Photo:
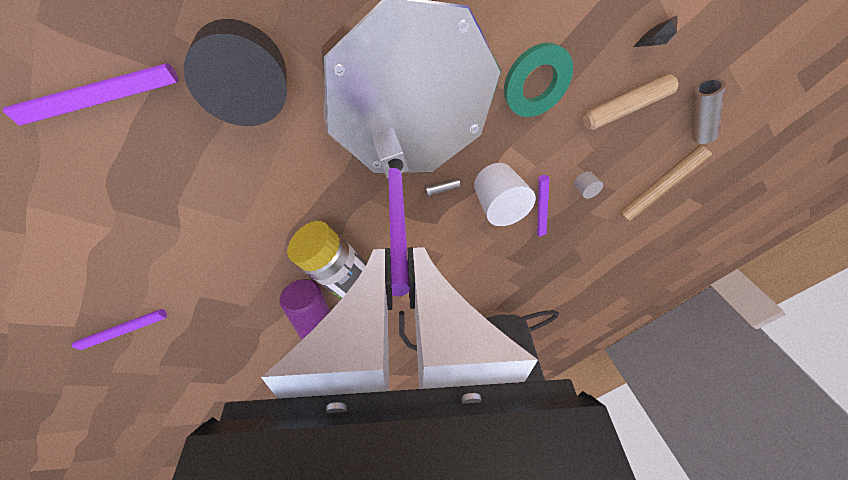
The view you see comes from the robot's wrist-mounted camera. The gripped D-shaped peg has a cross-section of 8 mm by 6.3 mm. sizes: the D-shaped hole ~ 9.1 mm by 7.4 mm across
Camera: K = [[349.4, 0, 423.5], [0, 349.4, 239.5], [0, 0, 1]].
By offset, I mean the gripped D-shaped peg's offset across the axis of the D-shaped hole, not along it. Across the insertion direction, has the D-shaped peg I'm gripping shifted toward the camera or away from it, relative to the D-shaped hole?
It has shifted toward the camera.

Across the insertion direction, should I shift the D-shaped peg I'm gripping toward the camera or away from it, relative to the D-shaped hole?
I should shift it away from the camera.

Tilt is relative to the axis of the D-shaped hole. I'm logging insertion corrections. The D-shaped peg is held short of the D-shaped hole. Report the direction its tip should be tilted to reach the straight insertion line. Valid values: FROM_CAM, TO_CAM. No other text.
TO_CAM

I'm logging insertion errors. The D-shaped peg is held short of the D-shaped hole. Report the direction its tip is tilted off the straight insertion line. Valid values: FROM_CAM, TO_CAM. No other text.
FROM_CAM

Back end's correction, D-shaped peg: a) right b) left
a

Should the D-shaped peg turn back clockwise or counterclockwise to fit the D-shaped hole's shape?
counterclockwise

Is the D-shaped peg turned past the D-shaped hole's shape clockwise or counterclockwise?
clockwise

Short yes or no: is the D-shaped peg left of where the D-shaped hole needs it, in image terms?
Yes
